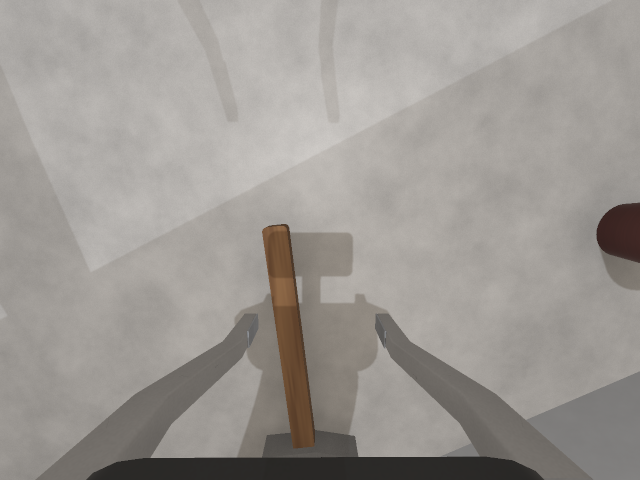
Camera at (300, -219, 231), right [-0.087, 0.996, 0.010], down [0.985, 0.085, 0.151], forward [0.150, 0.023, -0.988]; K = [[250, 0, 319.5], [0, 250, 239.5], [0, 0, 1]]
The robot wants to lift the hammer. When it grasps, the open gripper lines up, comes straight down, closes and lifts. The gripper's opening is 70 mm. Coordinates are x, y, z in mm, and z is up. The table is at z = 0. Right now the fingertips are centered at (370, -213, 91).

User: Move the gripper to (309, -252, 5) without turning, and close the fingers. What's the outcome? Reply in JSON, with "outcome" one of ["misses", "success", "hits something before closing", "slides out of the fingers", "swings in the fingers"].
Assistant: {"outcome": "misses"}

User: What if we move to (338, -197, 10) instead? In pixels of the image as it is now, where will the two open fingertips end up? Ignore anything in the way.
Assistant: (298, 247) and (376, 247)

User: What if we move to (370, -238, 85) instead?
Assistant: (220, 313) and (333, 313)

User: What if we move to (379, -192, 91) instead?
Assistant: (291, 337) and (407, 338)

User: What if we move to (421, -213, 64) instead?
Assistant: (263, 369) and (358, 369)

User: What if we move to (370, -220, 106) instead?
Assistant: (237, 333) and (368, 333)

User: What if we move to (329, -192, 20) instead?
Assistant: (304, 238) and (386, 239)

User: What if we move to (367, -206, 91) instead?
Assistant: (270, 317) and (387, 317)

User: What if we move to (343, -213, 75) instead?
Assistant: (266, 270) and (374, 270)
